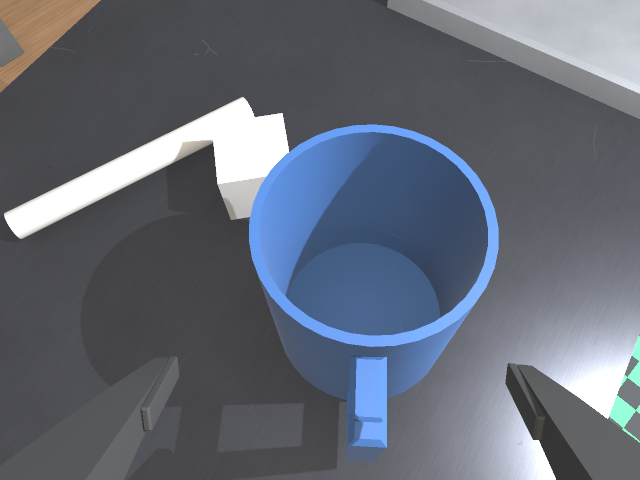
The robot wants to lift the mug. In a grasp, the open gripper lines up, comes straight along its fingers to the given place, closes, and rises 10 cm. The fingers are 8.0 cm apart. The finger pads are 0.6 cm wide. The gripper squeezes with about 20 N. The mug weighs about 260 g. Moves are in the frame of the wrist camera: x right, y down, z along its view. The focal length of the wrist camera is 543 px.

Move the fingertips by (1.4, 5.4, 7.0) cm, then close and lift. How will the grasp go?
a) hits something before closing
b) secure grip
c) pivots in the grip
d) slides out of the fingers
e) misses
e

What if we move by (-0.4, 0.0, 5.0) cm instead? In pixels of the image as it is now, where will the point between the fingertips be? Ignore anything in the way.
(322, 333)

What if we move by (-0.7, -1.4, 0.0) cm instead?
(313, 312)

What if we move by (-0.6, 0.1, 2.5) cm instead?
(316, 350)
